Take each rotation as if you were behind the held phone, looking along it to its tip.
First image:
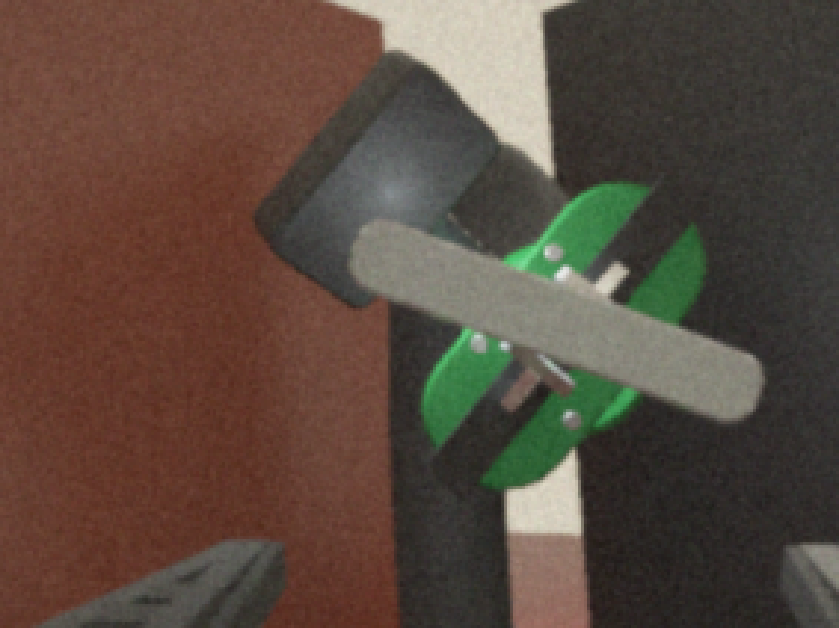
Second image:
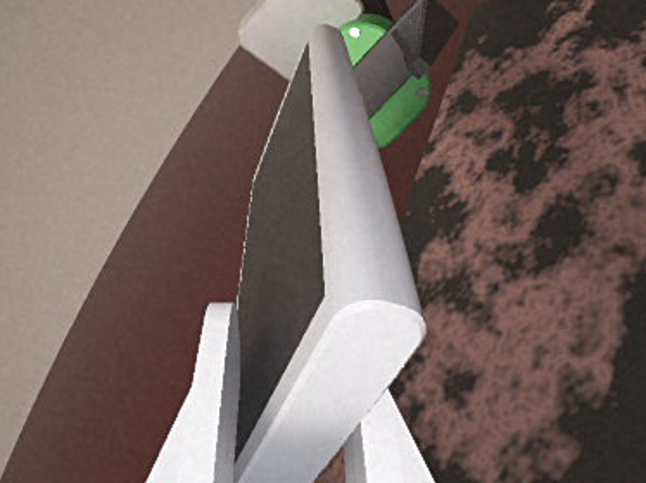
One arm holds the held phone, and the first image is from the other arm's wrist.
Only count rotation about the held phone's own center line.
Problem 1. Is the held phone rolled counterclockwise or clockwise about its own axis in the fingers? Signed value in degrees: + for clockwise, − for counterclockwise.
+19
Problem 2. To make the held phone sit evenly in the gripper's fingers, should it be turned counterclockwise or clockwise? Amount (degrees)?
19° counterclockwise
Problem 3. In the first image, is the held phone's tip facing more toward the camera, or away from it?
toward
